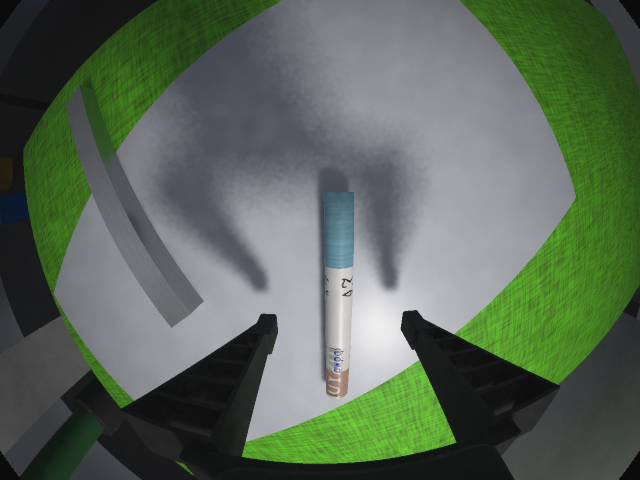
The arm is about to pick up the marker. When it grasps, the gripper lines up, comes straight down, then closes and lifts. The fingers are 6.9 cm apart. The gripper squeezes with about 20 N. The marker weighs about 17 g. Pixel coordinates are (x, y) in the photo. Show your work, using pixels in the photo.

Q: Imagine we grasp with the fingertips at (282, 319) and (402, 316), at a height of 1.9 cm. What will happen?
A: Way in: clear.
Between the pads: nothing. They close 0.3 cm short of it.
Answer: The fingers miss it, and close on air.
